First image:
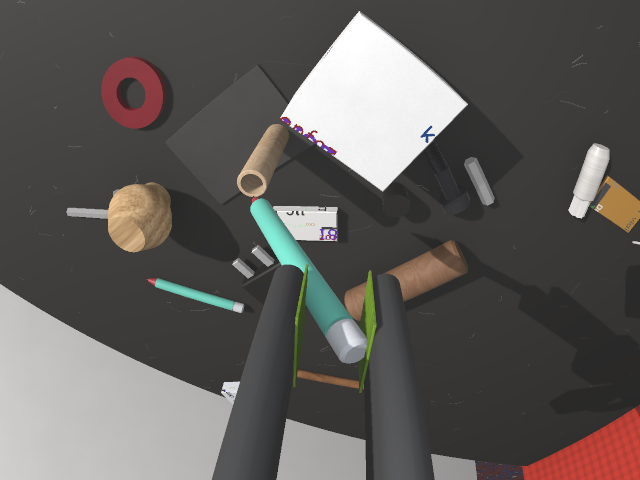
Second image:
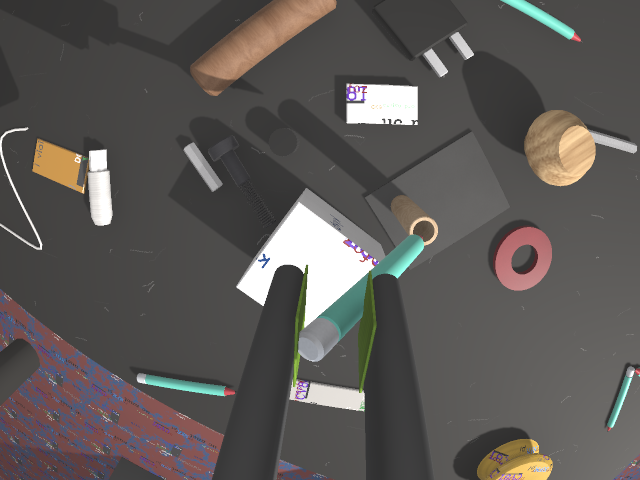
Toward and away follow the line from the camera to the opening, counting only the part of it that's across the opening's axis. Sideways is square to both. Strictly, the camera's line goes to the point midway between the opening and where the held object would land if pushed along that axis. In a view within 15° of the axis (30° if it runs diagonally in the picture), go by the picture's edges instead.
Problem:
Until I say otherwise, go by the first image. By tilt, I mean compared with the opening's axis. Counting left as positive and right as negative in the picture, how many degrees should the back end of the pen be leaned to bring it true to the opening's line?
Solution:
23°
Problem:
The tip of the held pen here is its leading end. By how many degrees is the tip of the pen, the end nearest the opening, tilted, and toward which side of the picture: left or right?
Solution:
23° to the left
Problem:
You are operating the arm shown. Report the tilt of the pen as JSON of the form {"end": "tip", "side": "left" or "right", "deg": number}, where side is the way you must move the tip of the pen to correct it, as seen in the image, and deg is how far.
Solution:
{"end": "tip", "side": "right", "deg": 23}
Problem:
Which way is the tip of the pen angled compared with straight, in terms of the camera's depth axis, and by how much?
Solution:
Away from the camera, 19°
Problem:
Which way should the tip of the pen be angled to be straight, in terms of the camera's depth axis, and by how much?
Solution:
Toward the camera, 19°
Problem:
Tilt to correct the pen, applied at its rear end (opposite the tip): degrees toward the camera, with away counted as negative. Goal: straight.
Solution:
-19°
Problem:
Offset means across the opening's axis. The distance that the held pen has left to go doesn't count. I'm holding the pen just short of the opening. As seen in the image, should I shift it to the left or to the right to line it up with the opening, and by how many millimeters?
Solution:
To the left, 3 mm
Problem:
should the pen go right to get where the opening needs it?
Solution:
no
